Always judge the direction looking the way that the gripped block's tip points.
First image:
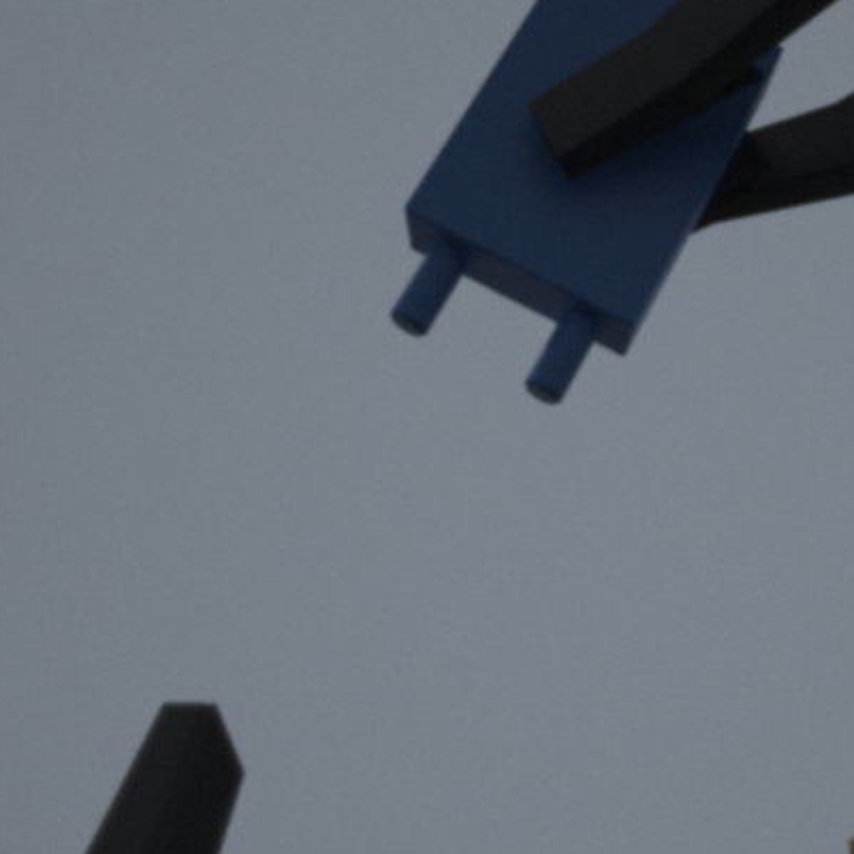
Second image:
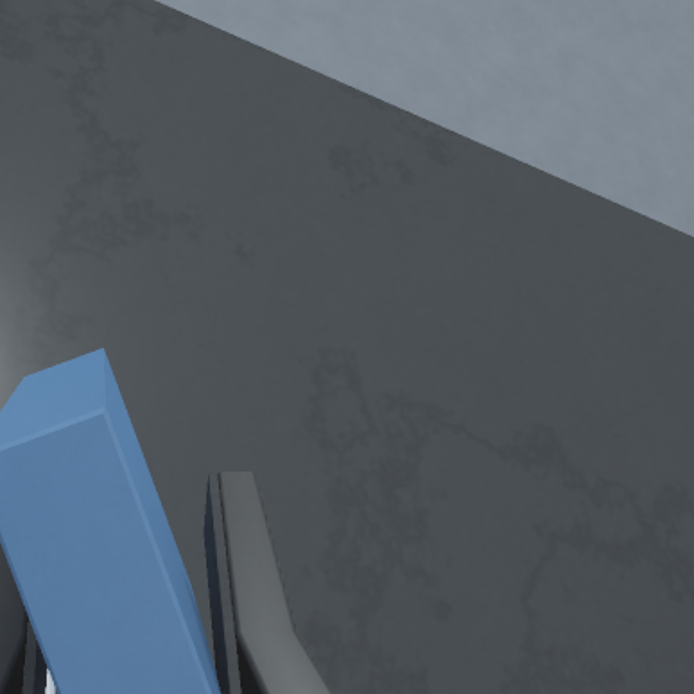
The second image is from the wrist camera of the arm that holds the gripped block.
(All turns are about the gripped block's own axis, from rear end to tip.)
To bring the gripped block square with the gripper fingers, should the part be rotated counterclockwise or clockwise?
Clockwise
